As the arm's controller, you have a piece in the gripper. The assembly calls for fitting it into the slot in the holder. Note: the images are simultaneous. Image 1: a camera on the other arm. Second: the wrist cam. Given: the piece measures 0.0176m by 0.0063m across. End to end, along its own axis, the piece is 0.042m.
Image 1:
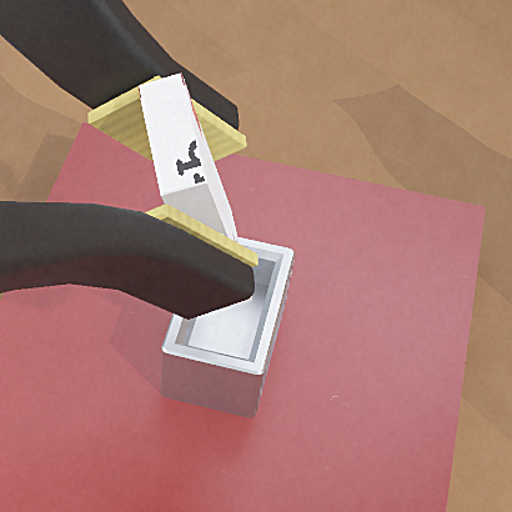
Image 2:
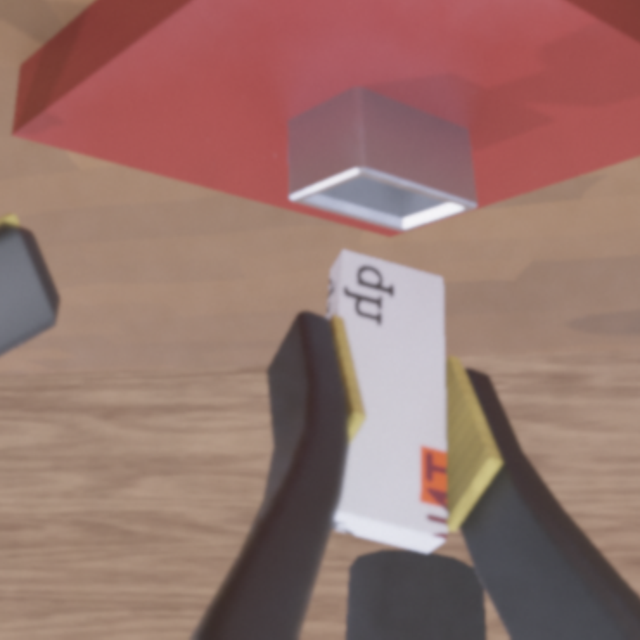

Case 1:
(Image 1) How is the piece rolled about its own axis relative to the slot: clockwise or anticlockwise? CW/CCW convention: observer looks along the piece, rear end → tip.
Anticlockwise
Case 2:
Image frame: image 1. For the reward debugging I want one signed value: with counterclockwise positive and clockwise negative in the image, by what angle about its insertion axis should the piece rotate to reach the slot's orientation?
-25°
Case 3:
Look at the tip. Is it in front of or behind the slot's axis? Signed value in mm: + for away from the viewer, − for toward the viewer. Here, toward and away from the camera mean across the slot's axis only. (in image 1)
-2.3
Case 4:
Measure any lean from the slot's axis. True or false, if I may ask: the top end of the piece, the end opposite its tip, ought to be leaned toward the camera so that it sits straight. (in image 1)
False
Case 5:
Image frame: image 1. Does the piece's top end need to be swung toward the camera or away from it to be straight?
The top end needs to be swung away from the camera.
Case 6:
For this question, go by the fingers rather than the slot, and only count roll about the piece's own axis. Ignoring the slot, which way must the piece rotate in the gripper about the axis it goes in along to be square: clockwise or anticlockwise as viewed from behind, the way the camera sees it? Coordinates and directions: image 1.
clockwise
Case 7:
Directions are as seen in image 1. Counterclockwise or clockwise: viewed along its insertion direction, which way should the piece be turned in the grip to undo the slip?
It should be turned clockwise in the grip.
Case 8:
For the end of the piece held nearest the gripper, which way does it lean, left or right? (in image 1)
left
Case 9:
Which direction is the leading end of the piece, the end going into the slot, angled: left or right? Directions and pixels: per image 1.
right
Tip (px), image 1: [224, 259]
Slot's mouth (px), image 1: [230, 297]
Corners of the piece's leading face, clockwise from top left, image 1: [196, 220], [231, 210], [252, 301], [216, 310]
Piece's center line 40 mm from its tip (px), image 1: [174, 140]
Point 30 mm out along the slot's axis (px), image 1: [245, 182]
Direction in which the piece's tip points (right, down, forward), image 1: [0.23, 0.31, 0.92]
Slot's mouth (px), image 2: [384, 204]
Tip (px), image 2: [386, 272]
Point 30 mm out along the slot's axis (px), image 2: [397, 378]
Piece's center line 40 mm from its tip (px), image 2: [377, 515]
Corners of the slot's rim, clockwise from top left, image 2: [312, 199], [362, 179], [454, 208], [404, 225]
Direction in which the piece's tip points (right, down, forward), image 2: [0.14, -0.71, 0.69]
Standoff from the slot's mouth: 13.2 mm
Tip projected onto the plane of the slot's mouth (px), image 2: [381, 198]
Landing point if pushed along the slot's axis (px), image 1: [219, 306]
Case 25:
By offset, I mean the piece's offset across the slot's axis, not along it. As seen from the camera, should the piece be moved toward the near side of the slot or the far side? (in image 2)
far
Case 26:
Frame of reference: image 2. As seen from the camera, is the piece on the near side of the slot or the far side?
near
